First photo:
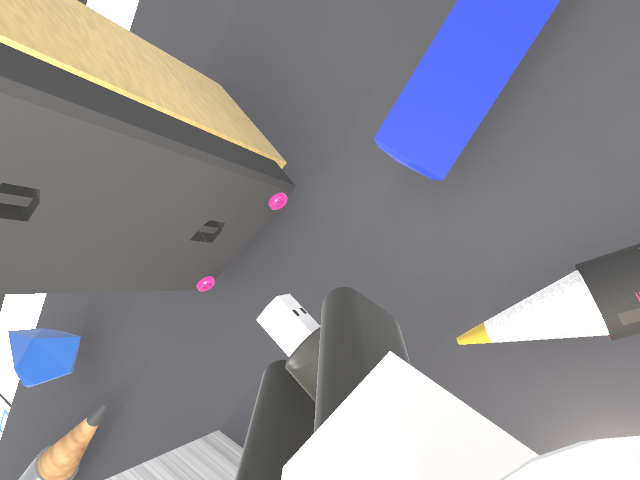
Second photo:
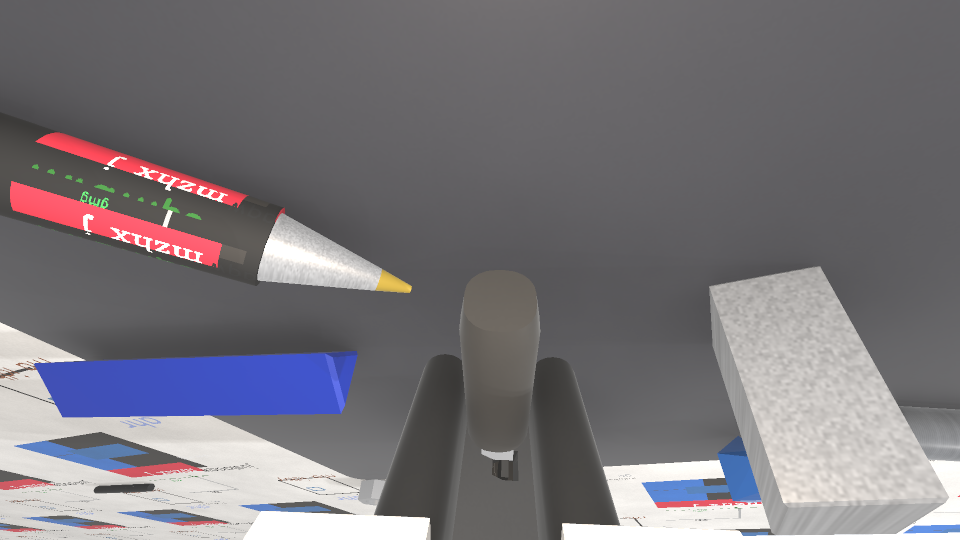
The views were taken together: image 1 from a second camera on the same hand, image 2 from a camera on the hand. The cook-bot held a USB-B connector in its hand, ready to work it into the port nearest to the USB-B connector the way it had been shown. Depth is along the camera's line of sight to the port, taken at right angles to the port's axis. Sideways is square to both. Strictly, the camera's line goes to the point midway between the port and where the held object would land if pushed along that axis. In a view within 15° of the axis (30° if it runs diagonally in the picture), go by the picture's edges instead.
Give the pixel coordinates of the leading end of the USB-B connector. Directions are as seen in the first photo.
(274,305)
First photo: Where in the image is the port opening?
(209,231)
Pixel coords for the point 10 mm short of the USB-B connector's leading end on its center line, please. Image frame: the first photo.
(302,337)
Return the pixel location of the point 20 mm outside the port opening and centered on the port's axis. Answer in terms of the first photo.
(247,288)
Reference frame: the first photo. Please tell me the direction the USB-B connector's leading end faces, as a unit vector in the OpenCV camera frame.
[-0.68, -0.64, 0.35]
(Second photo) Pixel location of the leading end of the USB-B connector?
(497,443)
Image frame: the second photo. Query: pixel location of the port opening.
(505,464)
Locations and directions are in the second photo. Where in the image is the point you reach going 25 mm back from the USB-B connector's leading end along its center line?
(498,390)
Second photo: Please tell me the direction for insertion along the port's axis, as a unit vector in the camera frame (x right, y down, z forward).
[-0.08, 0.63, 0.78]
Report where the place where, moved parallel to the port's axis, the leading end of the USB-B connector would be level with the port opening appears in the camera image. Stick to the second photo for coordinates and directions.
(487,475)
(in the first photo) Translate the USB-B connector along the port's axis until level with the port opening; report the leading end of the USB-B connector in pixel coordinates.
(212,216)
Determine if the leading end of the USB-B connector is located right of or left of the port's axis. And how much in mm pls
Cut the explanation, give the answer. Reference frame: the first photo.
Right, 2.9 mm
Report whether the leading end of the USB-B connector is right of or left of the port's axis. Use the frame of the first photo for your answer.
Right
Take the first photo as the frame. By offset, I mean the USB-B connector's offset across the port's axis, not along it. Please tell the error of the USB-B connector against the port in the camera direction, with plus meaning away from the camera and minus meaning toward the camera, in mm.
-5.4 mm
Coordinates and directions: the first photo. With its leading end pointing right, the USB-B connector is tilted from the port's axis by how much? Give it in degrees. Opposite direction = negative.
-7.5
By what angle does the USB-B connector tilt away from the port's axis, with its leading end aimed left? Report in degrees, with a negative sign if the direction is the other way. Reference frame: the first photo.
7.5
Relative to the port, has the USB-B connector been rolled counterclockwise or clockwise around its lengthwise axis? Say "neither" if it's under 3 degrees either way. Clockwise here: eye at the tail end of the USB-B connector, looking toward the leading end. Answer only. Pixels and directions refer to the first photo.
neither
